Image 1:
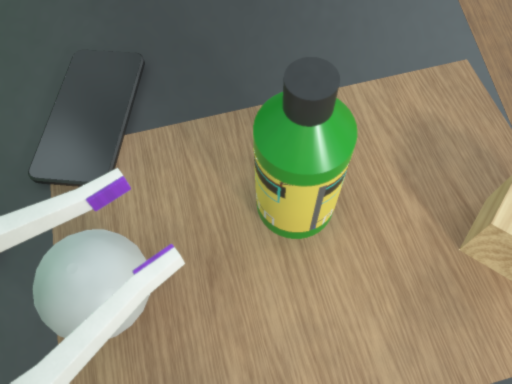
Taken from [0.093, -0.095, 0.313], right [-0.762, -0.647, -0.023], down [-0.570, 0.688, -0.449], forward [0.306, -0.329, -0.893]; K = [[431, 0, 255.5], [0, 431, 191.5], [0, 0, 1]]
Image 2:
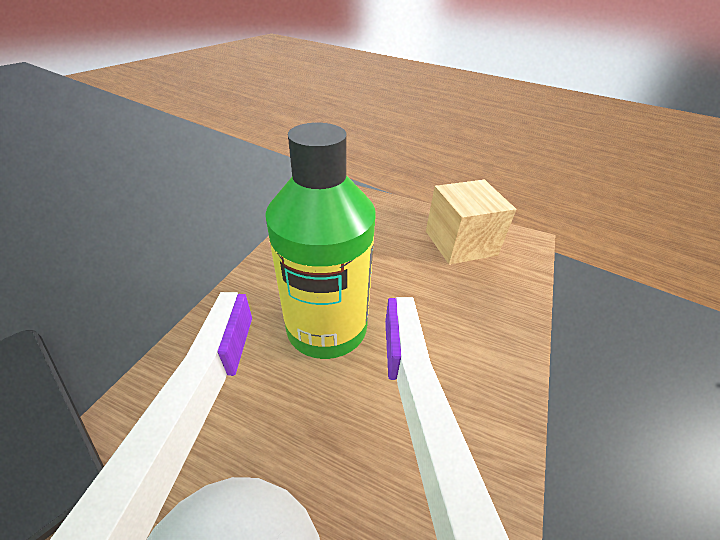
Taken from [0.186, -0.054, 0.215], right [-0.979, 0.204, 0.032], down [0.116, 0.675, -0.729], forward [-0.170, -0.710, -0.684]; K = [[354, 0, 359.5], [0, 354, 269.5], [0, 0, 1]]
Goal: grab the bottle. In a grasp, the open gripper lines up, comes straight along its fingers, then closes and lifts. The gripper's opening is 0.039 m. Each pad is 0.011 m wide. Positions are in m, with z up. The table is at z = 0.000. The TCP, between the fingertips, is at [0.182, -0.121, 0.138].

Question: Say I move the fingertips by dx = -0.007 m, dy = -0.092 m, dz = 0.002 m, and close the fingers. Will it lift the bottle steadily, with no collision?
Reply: No

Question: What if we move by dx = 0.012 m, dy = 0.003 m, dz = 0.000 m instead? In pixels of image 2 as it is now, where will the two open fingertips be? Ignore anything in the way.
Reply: [202, 320] and [345, 324]

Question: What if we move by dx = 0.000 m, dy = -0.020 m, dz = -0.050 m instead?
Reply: [271, 347] and [364, 350]
